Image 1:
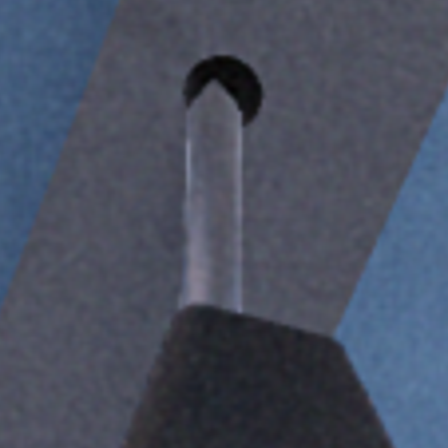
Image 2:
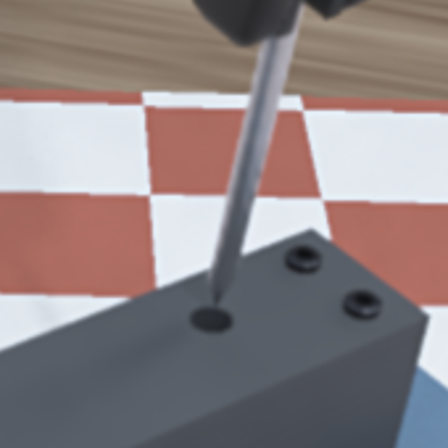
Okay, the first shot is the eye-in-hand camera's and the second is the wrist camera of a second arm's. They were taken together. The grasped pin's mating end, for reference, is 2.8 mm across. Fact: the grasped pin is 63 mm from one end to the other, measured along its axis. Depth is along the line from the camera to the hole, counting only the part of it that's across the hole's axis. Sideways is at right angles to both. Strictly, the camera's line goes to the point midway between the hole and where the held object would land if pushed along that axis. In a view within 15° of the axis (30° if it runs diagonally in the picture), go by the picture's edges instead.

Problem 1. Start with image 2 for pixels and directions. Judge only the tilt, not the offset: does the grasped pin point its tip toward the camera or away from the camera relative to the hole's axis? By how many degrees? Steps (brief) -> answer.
If it were straight, the grasped pin would be seen about 53° from end-on
It's seen about 44° from end-on
Its back end leans 53 - 44 = 9° toward the camera, so its tip points away from the camera
Final answer: 9 deg away
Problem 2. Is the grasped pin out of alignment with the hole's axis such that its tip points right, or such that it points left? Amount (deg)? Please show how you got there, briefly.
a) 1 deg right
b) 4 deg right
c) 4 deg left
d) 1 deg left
Tip at [215, 303]
30 mm back along its center line: [271, 70]
If it were straight, that would be at [253, 38]
The difference has a component of 22.3 px right
At about 11.22 px/mm, that's 22.3 / 11.22 = 2.0 mm
Its back end leans asin(2.0 / 30) = 4° that way, so its tip points left
Final answer: c
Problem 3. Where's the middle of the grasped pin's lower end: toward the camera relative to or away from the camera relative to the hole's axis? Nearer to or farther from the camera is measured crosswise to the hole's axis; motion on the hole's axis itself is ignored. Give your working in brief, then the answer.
Image 2: tip at [215, 303], hole at [211, 320]
Image 1: tip at [214, 82], hole at [222, 93]
Let g be the gap along the axis, d the offset away from image 2's camera, and s the offset to the right in image 2
s ≈ 0.2 mm
In image 2 it looks 1.7 mm out along the axis: 0.8 g + 0.6 d = 1.7
In image 1 it looks -0.4 mm out along the axis: 0.34 g - 0.64 d - 0.69 s = -0.4
Solving: g = 1.3 mm, d = 1.1 mm
Final answer: Away
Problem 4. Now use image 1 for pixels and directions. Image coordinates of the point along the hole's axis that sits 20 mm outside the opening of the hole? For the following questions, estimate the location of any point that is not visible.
[169, 223]
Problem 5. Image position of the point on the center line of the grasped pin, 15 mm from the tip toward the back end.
[212, 207]
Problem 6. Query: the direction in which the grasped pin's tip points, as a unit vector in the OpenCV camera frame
[0.01, -0.48, 0.88]
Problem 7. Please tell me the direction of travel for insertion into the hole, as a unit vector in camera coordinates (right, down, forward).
[0.14, -0.37, 0.92]
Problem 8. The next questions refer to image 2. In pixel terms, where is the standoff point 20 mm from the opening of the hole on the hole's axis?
[234, 153]
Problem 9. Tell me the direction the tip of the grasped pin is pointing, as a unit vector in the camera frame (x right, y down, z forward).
[-0.05, 0.57, 0.82]
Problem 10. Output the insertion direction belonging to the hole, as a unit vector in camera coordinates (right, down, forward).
[-0.02, 0.70, 0.71]
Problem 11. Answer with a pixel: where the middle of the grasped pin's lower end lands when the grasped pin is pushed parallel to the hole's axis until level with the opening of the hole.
[214, 313]
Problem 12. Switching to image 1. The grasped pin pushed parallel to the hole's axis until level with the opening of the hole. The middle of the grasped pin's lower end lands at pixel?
[217, 75]
